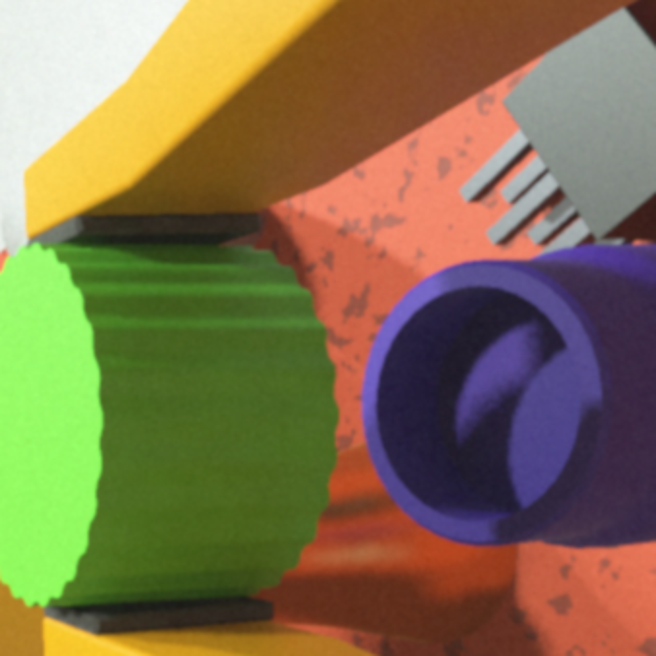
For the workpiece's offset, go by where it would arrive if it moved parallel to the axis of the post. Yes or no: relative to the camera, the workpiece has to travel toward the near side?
Yes

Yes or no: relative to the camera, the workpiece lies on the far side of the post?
Yes

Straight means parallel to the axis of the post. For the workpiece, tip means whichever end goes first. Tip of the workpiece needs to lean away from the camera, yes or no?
Yes

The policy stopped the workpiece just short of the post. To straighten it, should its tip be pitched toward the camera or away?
Its tip should be pitched away from the camera.

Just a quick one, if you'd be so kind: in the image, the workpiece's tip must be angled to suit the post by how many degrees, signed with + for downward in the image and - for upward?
-2°

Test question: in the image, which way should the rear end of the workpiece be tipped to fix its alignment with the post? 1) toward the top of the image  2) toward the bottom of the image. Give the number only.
2
